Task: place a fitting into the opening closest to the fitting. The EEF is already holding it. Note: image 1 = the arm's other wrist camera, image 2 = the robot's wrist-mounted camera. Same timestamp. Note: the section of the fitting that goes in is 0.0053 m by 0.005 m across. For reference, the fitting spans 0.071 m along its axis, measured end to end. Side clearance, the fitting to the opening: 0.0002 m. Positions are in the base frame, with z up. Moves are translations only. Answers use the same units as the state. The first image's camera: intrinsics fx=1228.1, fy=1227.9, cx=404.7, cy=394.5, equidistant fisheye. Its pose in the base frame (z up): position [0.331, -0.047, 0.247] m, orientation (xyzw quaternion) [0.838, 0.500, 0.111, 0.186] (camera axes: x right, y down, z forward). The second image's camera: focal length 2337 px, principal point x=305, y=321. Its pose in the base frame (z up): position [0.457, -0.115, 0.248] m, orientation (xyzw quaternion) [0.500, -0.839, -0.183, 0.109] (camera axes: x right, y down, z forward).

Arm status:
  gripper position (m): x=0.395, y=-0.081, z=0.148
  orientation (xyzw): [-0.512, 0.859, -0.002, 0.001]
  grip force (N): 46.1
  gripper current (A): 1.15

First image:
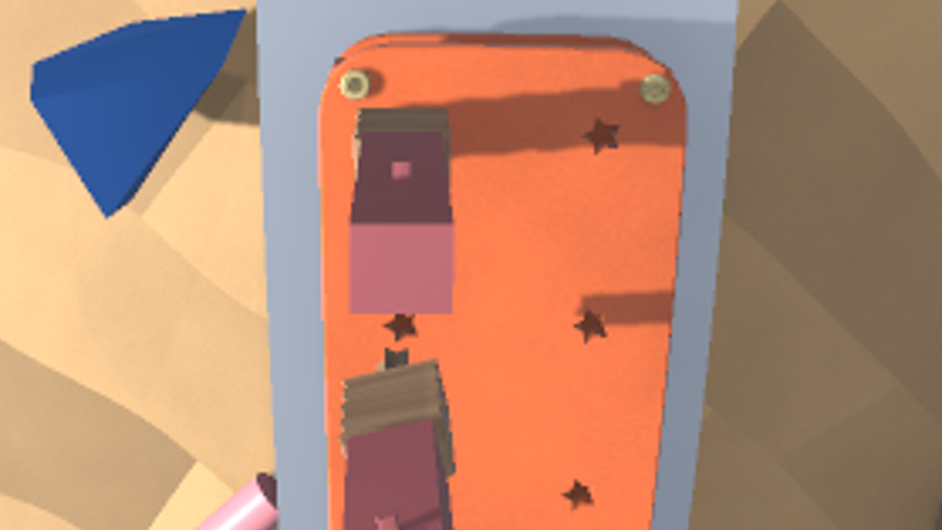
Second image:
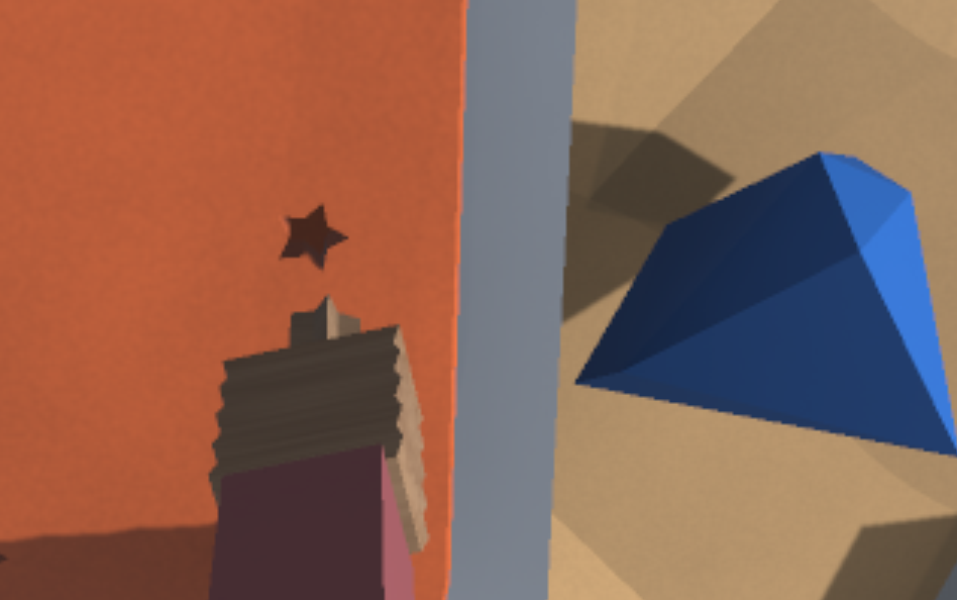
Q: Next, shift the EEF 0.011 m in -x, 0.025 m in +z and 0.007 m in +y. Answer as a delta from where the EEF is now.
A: x=-0.011, y=0.007, z=0.025
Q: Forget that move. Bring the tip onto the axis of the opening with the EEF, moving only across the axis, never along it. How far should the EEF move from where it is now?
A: x=0.001, y=0.001, z=0.000
